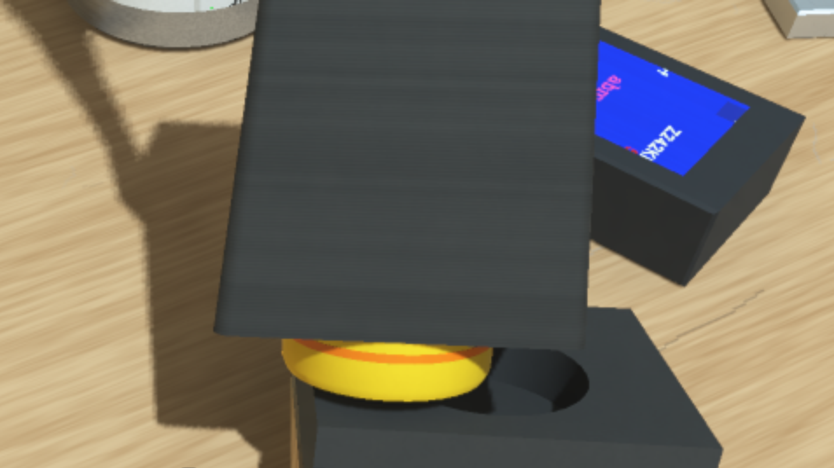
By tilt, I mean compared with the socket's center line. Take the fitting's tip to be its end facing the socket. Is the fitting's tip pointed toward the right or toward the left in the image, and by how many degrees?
Toward the right, 2.3°

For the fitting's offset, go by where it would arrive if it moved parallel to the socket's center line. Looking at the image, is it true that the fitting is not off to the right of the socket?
Yes

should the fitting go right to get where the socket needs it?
yes

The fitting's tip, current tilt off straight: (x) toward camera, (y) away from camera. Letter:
x

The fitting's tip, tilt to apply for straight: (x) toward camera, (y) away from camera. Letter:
y

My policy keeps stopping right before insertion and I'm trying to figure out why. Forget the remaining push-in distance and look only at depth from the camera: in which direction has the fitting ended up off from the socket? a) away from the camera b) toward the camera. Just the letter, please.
b

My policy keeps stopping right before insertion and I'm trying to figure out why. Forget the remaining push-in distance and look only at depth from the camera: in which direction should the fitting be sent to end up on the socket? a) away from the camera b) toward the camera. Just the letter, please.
a
